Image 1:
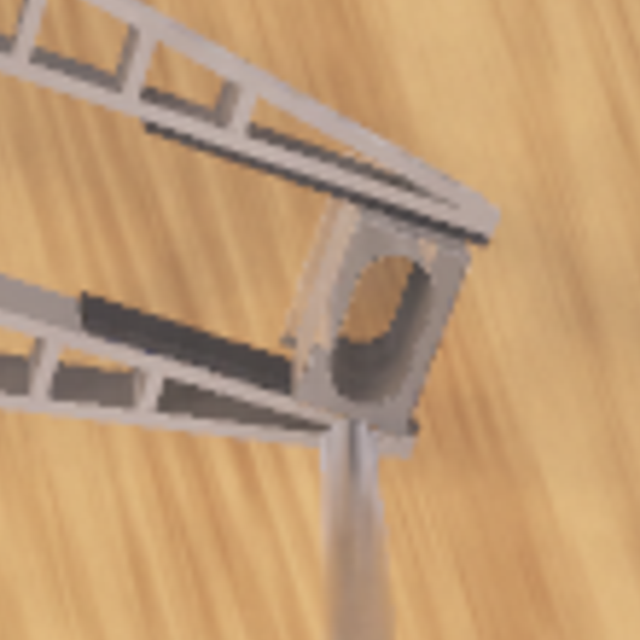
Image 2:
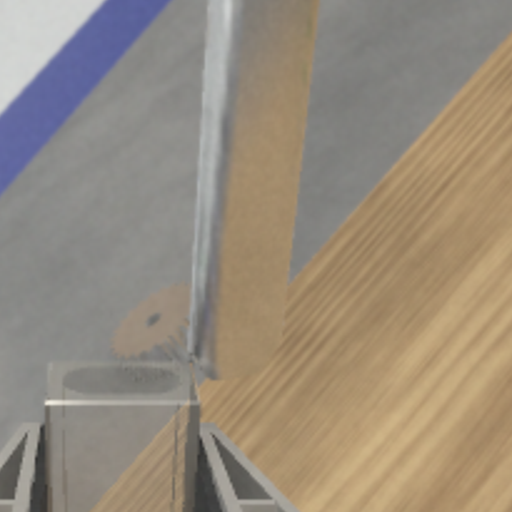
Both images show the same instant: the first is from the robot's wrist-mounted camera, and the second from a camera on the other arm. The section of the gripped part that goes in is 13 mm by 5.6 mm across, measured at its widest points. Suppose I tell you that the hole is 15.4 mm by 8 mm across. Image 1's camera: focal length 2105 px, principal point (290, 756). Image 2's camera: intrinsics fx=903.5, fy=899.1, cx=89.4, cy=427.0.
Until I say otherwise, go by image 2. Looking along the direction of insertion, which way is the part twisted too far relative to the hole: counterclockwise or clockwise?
counterclockwise
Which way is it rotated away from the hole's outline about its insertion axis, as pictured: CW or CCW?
CCW
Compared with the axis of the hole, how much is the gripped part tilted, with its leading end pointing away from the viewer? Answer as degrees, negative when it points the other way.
0
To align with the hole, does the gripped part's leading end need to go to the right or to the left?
Left
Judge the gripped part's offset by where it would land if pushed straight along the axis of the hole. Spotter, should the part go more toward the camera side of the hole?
Yes
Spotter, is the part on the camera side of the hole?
No
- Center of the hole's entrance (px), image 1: (381, 330)
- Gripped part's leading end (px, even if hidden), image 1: (350, 472)
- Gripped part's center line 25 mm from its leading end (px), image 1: (354, 539)
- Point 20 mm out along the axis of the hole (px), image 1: (387, 370)
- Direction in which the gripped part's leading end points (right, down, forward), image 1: [0.01, -0.37, 0.93]
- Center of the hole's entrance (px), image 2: (121, 380)
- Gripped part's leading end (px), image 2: (232, 372)
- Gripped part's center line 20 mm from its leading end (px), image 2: (245, 224)
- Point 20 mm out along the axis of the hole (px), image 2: (124, 230)
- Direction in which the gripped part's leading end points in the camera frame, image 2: [0.00, 0.87, 0.49]
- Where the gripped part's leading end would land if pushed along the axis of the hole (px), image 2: (232, 373)
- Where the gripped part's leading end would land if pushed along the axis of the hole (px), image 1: (350, 472)
